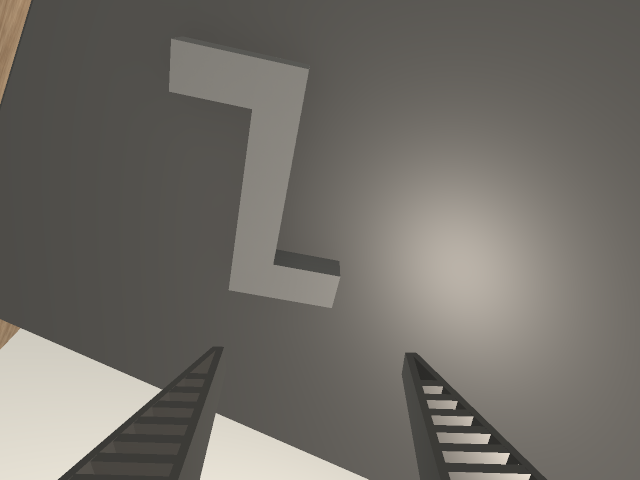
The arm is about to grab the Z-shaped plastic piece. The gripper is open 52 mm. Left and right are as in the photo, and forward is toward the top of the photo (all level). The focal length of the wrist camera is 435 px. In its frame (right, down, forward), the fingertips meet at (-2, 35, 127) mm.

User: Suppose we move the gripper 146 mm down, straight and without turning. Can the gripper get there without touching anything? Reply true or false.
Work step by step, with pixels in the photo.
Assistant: Path of the gripper's tip: (314, 360) to (319, 182)
Height above the table: 178 mm to 32 mm
Nothing is in the way.
Answer: true
